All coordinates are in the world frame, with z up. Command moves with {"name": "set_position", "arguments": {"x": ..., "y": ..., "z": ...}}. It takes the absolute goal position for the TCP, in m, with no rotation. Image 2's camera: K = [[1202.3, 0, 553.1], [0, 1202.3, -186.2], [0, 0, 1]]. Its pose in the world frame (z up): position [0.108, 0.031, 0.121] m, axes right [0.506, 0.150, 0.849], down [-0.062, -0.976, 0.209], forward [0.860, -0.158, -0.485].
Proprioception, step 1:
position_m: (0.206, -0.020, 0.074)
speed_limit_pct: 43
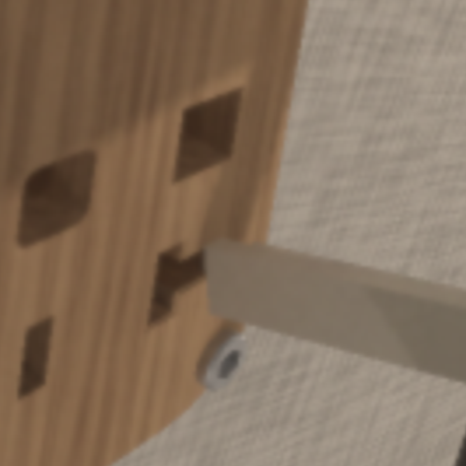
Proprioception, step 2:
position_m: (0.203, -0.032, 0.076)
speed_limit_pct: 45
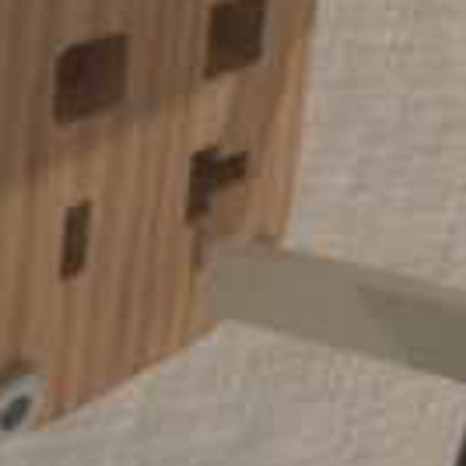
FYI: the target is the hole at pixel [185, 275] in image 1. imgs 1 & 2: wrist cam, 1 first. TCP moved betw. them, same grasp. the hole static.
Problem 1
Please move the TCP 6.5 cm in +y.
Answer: {"name": "set_position", "arguments": {"x": 0.203, "y": 0.033, "z": 0.076}}
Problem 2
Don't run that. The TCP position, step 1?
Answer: (0.206, -0.020, 0.074)
